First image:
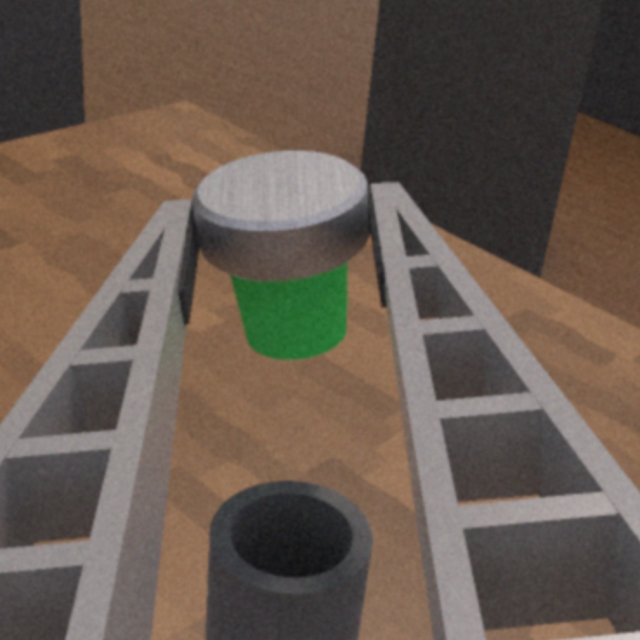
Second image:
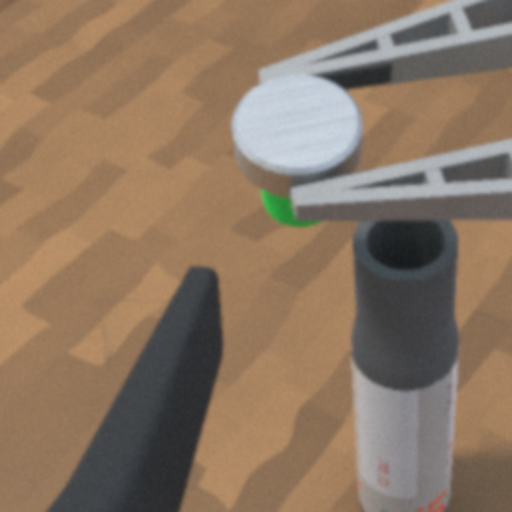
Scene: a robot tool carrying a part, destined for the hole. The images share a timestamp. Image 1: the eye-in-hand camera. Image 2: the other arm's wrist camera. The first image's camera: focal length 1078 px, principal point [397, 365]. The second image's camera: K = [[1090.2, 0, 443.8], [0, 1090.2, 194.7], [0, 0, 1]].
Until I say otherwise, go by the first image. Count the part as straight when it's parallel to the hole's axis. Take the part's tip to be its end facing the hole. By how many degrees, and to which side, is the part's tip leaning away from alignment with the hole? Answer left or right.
10 degrees, right
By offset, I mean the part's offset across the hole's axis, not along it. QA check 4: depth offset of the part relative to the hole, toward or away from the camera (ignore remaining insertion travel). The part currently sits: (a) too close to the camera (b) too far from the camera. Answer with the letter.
b
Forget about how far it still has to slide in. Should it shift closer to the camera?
Yes
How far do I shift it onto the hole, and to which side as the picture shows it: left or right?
2.1 mm to the right
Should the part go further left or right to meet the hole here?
right
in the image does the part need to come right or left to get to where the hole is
right
